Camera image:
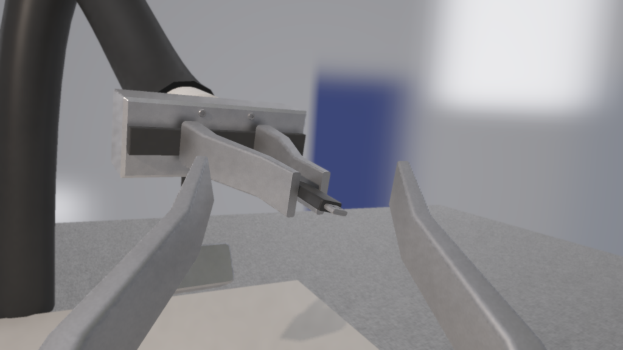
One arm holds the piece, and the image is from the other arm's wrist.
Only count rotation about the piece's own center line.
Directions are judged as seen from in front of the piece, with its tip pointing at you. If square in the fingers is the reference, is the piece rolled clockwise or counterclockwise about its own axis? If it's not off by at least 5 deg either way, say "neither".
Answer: clockwise
